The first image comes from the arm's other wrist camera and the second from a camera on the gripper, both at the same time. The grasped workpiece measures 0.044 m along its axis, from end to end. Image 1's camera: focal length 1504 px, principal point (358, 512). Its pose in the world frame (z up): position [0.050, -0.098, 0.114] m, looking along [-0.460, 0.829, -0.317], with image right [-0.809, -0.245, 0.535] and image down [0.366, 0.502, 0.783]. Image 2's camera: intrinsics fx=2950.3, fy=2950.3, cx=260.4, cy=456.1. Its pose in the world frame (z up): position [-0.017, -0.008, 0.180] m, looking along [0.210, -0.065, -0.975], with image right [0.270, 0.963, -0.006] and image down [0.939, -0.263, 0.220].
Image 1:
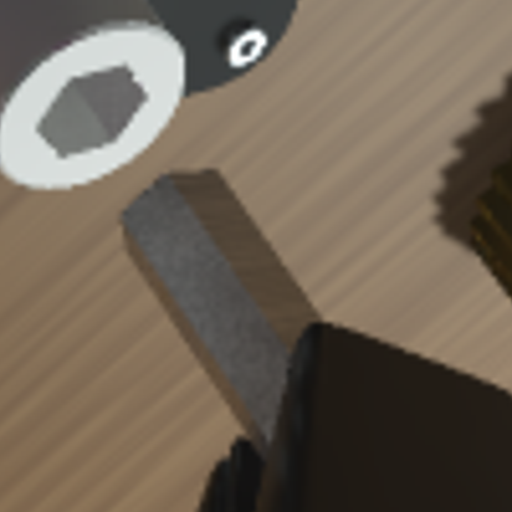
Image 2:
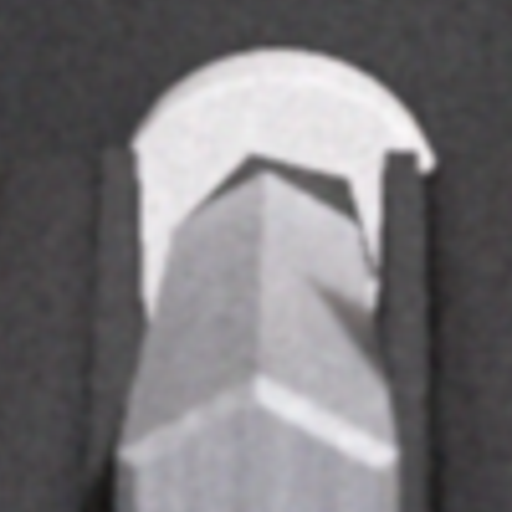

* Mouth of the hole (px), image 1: (92, 112)
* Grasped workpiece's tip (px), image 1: (168, 206)
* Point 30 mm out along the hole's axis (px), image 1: (299, 414)
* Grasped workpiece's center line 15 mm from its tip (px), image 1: (272, 359)
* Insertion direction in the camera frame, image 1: [-0.53, -0.78, 0.32]
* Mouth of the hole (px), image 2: (277, 250)
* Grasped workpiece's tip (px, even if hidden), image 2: (265, 276)
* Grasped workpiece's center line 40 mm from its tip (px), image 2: (258, 500)
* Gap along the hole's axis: 10.4 mm
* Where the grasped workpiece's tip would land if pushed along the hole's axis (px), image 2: (266, 240)
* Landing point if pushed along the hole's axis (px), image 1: (99, 106)
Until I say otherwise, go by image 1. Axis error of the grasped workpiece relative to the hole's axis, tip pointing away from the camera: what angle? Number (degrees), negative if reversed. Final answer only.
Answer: 0
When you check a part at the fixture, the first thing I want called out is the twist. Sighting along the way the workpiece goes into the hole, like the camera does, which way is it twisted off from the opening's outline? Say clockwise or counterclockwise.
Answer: clockwise
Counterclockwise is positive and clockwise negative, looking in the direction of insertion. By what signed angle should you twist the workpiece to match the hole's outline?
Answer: +16°
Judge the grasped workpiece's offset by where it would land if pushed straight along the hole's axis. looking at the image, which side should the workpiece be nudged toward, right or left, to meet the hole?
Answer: left
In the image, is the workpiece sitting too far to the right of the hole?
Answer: Yes
